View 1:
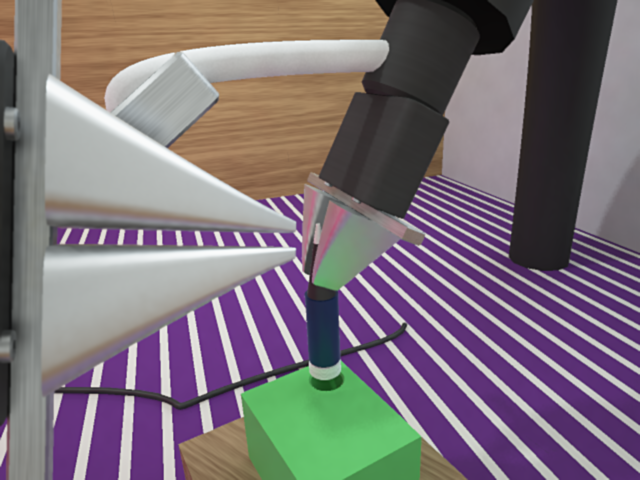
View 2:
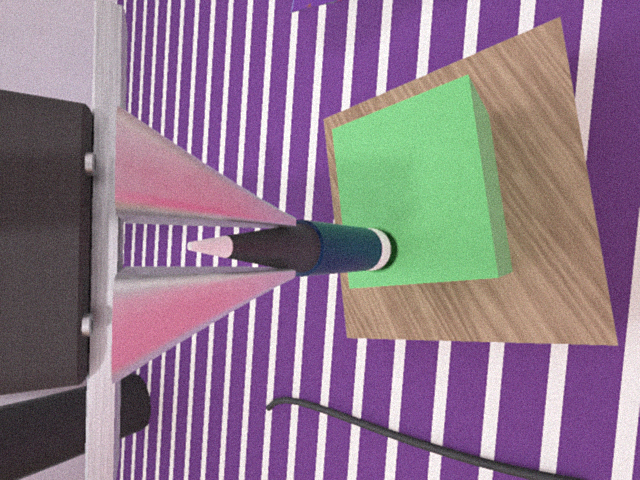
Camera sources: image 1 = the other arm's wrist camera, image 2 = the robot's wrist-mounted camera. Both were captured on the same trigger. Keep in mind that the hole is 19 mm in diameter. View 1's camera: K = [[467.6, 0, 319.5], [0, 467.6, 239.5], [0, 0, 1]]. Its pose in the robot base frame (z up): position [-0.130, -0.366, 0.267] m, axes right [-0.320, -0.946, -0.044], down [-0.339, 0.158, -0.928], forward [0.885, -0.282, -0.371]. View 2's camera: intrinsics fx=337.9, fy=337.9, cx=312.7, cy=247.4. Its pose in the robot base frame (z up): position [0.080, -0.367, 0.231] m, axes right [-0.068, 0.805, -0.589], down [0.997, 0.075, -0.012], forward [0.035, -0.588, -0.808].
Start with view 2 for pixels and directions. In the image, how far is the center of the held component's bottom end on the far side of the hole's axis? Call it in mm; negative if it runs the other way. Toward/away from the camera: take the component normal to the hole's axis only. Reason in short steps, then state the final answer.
View 2: leading end at (372, 249), hole at (376, 250)
View 1: leading end at (325, 371), hole at (326, 379)
Let g be the gap along the axis, d the offset away from view 2's camera, and s the offset downward in view 2
s ≈ -0.3 mm
In view 2 it looks 2.0 mm out along the axis: 0.43 g + 0.9 d = 2.0
In view 1 it looks 4.6 mm out along the axis: 0.78 g + 0.23 d + 0.58 s = 4.6
Solving: g = 6.4 mm, d = -0.8 mm
Answer: -0.8
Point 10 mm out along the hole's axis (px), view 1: (326, 365)
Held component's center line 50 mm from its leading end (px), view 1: (321, 294)
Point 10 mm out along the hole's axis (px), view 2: (366, 249)
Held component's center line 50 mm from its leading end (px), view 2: (302, 248)
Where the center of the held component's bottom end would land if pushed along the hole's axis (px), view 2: (378, 249)
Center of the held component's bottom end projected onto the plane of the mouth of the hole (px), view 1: (325, 379)
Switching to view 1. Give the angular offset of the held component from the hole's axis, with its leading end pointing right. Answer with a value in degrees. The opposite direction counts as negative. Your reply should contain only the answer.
0
